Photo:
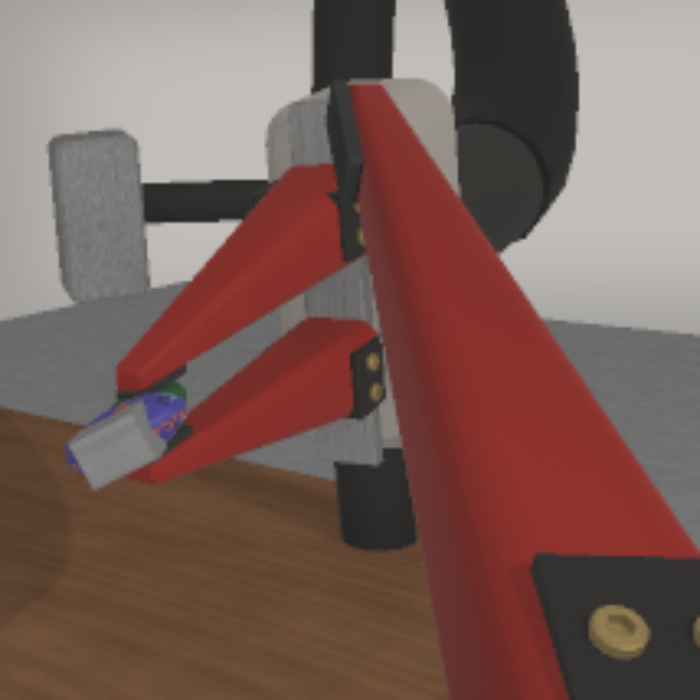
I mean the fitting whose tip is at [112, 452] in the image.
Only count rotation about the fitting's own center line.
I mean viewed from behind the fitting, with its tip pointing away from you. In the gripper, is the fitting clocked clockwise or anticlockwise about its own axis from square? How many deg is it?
25° clockwise
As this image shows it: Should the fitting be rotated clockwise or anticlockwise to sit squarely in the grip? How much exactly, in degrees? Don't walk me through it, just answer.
25° clockwise
